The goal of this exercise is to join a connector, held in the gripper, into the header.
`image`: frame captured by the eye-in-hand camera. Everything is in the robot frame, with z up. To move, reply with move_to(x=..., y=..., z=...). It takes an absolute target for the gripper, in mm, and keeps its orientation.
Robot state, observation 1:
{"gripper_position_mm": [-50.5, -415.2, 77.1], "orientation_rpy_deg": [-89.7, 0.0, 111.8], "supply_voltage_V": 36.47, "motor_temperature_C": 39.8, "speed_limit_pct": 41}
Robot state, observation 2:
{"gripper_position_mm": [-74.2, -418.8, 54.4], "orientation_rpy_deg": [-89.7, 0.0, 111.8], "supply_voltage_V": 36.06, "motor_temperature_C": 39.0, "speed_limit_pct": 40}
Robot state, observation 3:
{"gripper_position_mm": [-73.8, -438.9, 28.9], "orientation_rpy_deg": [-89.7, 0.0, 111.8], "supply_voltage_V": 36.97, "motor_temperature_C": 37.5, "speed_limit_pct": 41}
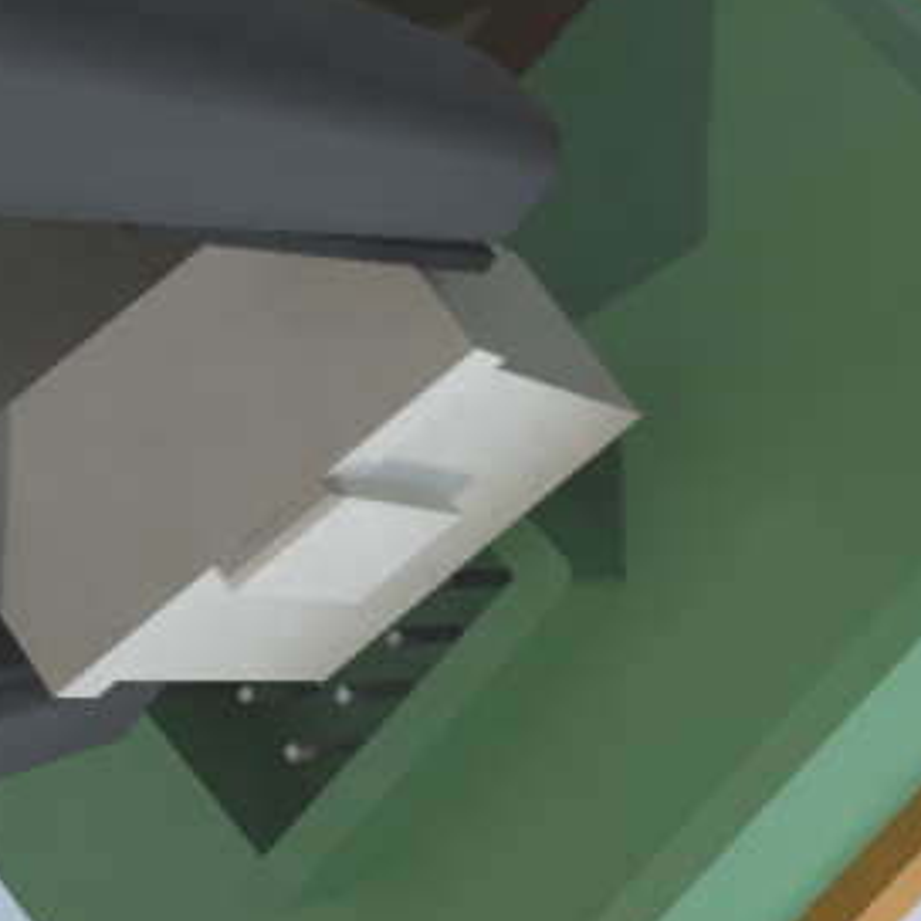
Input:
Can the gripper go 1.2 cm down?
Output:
move_to(x=-73.8, y=-438.9, z=16.9)
